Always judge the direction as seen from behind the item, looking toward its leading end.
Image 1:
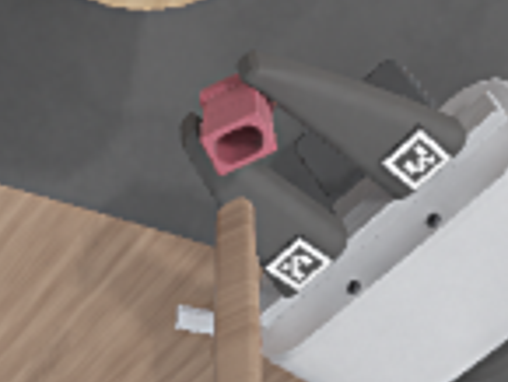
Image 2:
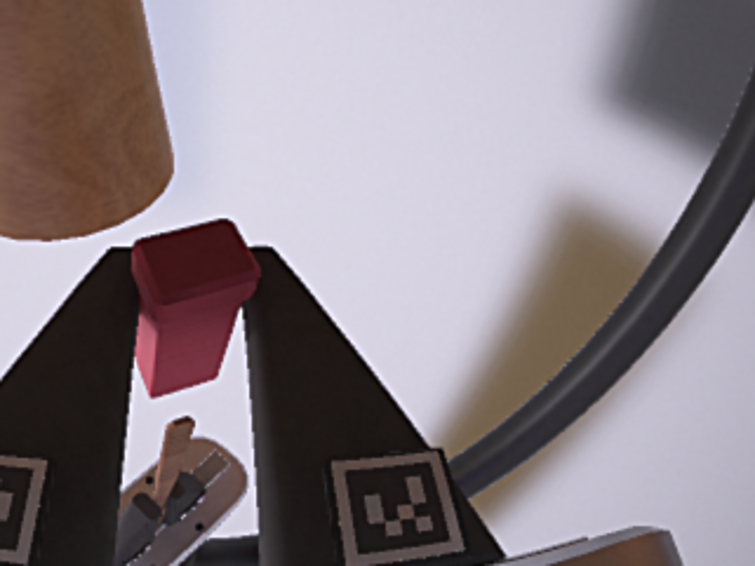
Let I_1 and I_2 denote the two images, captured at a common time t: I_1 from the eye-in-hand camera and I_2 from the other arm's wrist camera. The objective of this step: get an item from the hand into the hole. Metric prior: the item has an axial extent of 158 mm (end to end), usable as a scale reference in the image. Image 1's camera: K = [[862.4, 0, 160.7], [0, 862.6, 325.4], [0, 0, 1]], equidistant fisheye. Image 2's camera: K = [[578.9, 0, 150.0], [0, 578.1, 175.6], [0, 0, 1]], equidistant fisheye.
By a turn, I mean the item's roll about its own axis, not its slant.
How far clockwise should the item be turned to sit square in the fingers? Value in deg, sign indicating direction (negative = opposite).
+26
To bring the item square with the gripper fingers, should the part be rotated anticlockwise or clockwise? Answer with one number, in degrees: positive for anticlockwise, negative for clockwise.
-26
